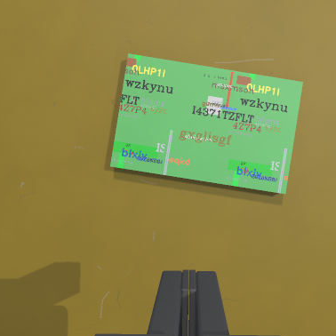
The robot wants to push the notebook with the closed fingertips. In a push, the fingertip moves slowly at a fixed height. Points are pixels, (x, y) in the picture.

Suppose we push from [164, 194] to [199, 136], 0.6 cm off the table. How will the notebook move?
It slides along with almost no turn.
